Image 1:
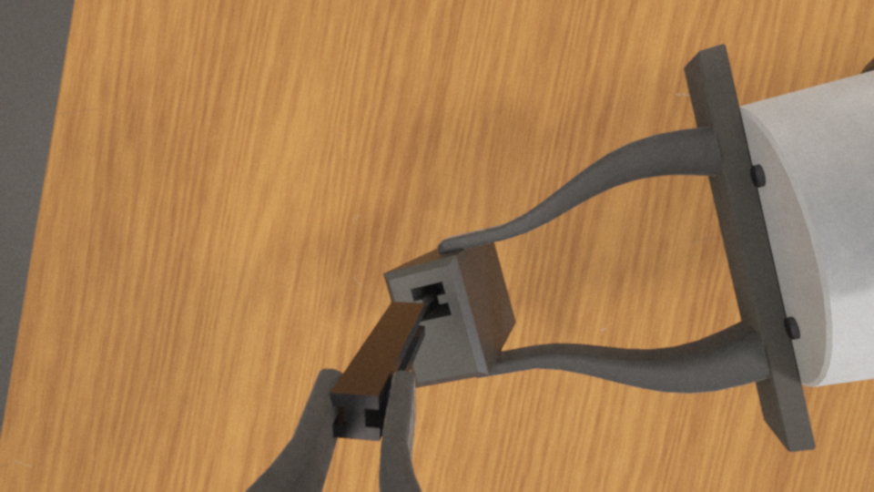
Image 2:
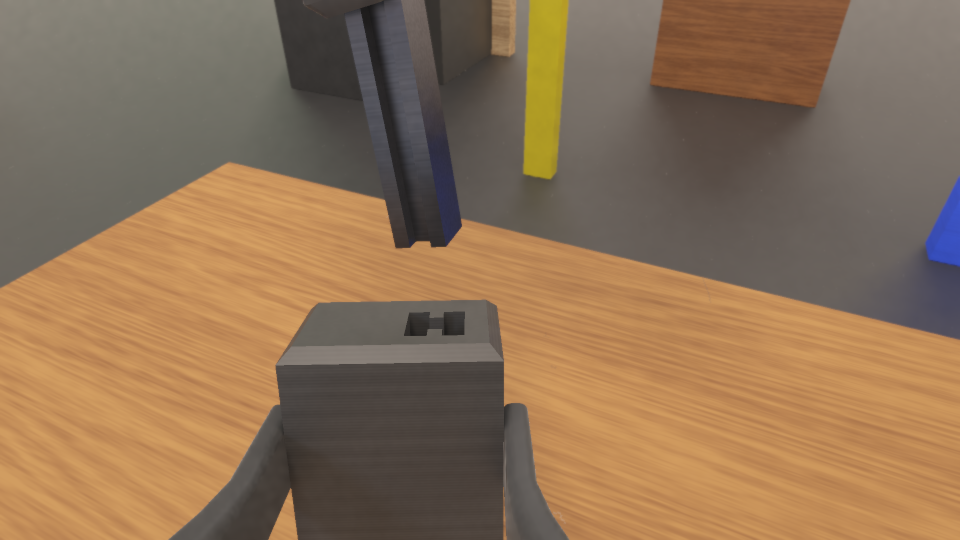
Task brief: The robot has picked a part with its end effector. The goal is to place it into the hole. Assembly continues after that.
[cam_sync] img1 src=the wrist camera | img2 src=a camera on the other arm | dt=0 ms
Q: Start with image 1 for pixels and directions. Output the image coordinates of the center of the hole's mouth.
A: [430, 301]
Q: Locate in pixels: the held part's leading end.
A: [408, 318]
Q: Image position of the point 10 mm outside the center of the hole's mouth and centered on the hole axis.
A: [418, 311]
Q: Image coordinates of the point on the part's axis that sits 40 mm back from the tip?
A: [357, 411]
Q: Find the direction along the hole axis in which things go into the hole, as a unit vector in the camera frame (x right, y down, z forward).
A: [0.27, -0.12, 0.95]
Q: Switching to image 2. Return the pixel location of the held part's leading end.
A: [429, 237]
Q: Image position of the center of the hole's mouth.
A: [435, 323]
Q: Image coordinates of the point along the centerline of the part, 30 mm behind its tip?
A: [386, 11]
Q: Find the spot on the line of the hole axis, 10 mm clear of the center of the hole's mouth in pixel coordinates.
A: [433, 258]
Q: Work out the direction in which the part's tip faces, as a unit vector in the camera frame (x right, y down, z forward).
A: [0.15, 0.90, 0.40]
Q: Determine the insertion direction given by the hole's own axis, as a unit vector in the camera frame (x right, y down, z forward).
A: [0.01, 0.95, 0.31]
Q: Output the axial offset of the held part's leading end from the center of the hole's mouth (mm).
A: 12.6 mm
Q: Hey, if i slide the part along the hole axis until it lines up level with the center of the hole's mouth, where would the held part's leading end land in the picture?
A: [432, 318]
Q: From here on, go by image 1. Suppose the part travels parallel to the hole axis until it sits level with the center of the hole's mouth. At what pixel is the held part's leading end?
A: [425, 305]
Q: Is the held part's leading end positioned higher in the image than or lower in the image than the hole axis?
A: Lower
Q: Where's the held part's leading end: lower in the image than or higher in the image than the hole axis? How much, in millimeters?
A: Lower, 1.0 mm
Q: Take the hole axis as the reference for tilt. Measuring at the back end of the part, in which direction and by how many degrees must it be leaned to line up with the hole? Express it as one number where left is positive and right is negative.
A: +7°
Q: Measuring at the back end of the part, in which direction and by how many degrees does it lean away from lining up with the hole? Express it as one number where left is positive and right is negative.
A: -7°
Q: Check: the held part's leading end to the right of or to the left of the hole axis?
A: Left
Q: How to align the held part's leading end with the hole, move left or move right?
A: Right
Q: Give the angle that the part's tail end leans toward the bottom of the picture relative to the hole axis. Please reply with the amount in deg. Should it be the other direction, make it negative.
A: 6
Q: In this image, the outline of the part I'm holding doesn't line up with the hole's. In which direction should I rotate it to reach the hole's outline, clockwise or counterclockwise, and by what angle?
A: Counterclockwise, 17°.
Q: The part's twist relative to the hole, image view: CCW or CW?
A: CW
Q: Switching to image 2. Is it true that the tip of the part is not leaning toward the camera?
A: Yes
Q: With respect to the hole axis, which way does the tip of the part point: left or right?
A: Right
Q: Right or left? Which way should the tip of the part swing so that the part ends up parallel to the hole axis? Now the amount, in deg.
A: Left, 8 degrees
